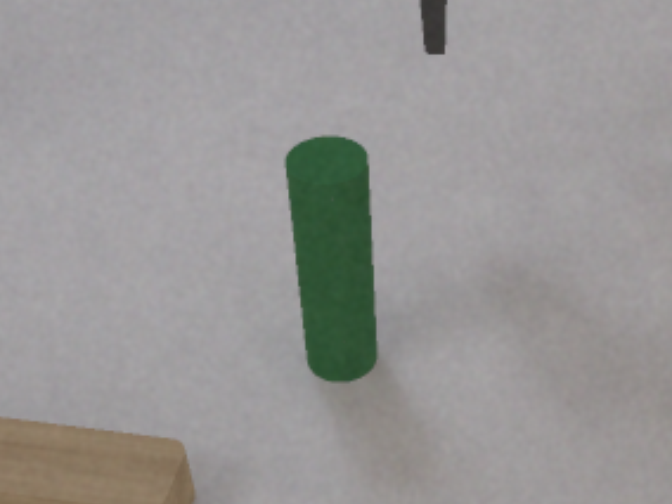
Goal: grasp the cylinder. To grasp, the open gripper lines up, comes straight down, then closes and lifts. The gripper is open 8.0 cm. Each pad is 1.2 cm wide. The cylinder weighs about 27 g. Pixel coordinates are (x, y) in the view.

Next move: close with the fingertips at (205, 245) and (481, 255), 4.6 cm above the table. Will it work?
Yes.
